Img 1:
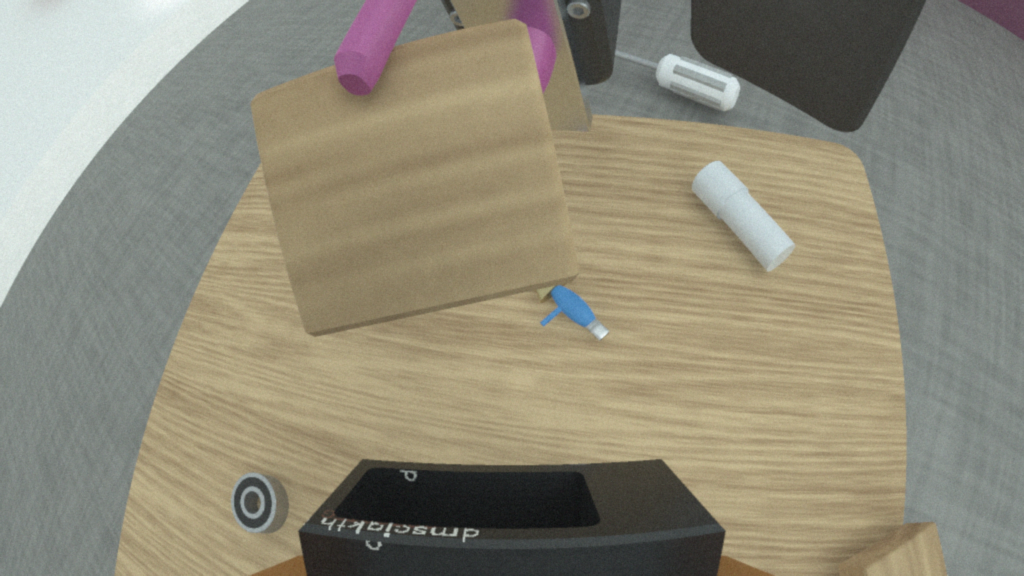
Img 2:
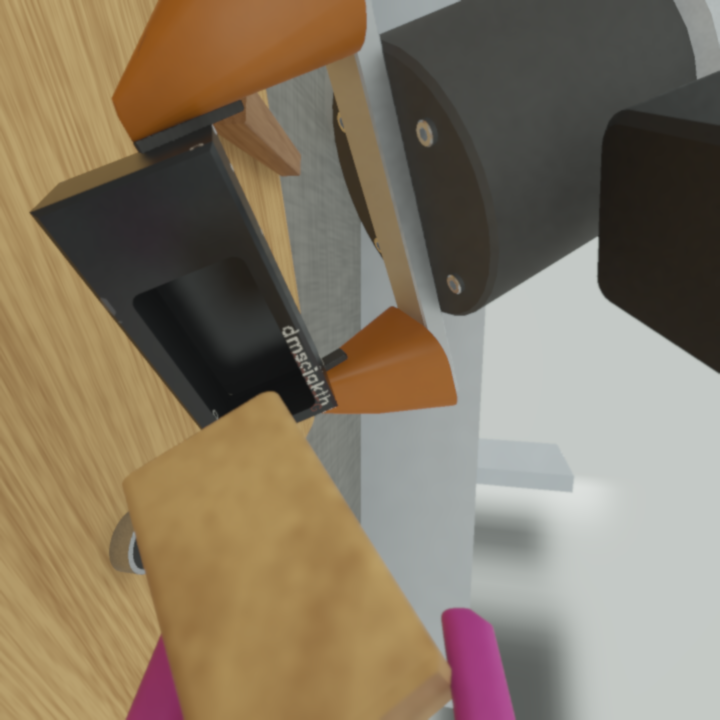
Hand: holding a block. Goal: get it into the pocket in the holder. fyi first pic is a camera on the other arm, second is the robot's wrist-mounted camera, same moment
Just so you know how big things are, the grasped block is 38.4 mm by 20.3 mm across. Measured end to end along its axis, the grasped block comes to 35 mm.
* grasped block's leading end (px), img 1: [444, 294]
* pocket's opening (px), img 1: [468, 496]
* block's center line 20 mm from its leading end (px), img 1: [412, 162]
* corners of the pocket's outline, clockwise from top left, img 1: [370, 466], [581, 470], [603, 525], [329, 516]
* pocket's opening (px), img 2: [235, 359]
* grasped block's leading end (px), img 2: [257, 491]
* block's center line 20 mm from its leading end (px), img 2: [317, 615]
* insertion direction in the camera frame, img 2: [-0.28, -0.56, 0.78]
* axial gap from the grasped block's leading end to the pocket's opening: 32.1 mm
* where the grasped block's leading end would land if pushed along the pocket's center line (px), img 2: [244, 370]
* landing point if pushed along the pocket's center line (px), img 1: [448, 496]
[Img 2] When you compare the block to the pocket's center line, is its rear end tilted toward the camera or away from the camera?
away
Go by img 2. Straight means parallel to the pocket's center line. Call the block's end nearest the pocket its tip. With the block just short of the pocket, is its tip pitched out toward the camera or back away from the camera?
Out toward the camera
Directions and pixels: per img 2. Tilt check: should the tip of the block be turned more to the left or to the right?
right
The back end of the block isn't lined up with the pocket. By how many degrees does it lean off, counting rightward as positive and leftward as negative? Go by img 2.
+16.6°
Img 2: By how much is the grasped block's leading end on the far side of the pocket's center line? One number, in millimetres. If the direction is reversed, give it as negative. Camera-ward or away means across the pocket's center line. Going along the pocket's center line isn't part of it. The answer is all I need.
2.9
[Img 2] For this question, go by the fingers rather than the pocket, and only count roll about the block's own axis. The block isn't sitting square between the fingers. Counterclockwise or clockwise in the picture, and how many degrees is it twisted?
Counterclockwise, 12.8°
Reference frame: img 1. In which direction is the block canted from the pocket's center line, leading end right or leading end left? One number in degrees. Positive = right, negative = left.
13.7
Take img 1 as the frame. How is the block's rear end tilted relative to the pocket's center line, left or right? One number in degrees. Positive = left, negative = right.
13.7
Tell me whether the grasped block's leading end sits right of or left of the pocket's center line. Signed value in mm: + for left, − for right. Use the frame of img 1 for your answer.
3.2
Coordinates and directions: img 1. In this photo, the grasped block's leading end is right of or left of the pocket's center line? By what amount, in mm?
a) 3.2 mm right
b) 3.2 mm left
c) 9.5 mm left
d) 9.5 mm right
b
